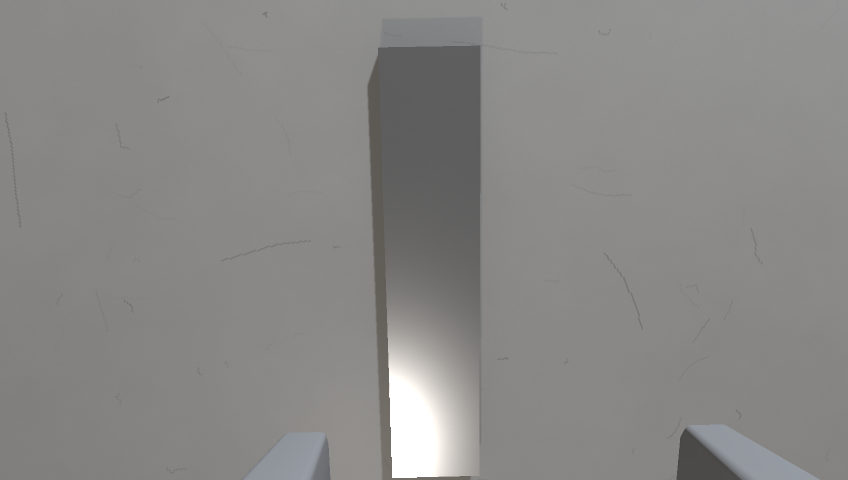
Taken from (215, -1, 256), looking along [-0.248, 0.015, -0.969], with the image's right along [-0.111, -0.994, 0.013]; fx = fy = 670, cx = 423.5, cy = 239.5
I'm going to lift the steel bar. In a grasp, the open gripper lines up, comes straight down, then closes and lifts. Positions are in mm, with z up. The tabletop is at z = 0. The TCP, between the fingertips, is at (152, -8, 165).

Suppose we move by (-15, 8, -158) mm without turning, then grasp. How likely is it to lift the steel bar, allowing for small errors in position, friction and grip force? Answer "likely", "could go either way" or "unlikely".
likely
